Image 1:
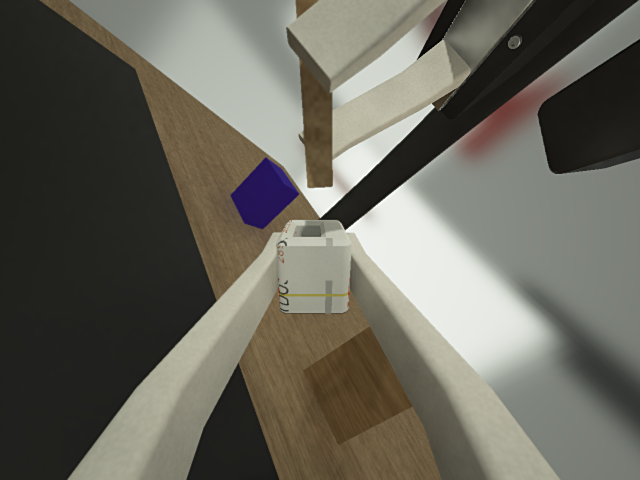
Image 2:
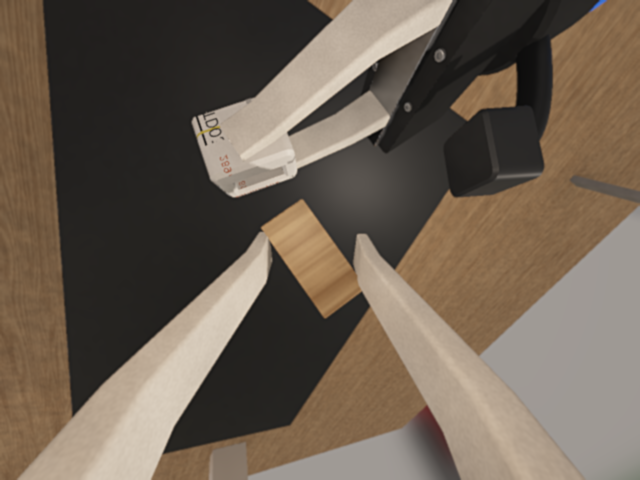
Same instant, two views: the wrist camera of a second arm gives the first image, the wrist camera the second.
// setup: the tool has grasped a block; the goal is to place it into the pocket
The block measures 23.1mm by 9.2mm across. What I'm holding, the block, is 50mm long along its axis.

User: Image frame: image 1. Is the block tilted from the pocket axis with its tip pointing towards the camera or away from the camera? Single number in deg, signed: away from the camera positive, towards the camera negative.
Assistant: 15

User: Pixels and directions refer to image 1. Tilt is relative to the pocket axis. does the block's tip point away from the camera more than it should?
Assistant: yes

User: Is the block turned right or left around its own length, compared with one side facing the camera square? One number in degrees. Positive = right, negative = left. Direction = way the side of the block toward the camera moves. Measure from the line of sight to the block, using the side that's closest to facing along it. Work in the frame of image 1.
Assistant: 1

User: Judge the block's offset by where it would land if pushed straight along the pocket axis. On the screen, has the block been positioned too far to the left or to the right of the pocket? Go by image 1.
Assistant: It has been positioned too far to the right.

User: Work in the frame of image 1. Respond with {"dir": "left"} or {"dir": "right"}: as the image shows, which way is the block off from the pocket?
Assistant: {"dir": "right"}

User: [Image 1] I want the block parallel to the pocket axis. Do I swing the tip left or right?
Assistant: Left

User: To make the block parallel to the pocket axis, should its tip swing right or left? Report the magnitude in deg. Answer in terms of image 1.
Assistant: Left, 3°

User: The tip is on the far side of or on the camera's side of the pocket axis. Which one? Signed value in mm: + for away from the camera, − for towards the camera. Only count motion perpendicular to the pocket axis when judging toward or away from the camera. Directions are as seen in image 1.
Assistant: -5.2

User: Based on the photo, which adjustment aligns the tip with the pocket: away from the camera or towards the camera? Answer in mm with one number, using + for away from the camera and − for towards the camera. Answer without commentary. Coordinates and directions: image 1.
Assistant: 5.2
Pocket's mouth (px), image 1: (307, 227)
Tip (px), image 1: (319, 178)
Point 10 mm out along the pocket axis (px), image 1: (307, 206)
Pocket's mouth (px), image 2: (260, 180)
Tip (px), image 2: (282, 214)
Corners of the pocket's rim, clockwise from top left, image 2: (231, 185), (282, 167), (285, 177), (239, 193)
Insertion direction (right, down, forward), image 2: [-0.35, -0.93, 0.12]
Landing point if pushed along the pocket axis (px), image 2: (267, 173)
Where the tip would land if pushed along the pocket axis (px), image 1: (318, 230)
